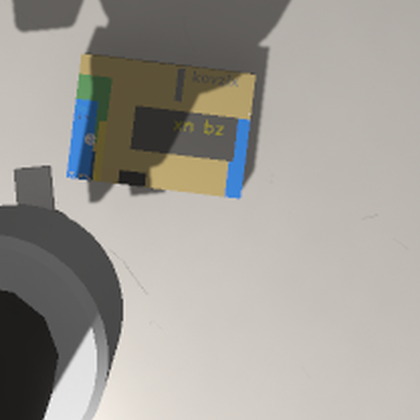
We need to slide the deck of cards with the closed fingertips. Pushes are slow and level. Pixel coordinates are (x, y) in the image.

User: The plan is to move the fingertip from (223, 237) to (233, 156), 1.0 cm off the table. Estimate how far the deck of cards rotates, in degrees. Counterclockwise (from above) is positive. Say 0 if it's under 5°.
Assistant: 23
